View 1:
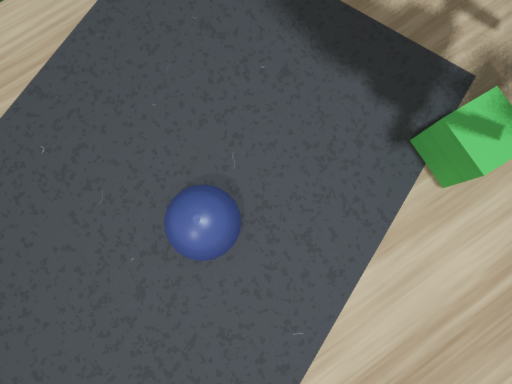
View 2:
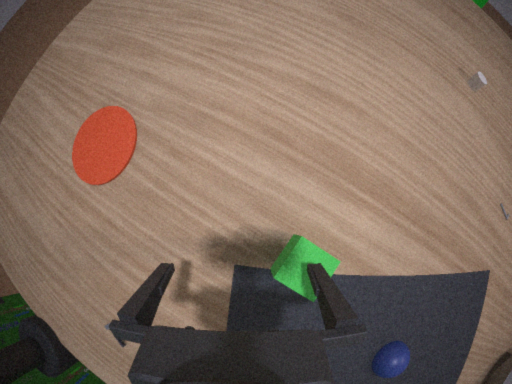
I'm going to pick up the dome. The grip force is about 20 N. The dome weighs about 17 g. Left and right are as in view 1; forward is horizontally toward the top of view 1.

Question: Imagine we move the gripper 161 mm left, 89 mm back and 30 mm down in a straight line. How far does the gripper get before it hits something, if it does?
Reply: All the way
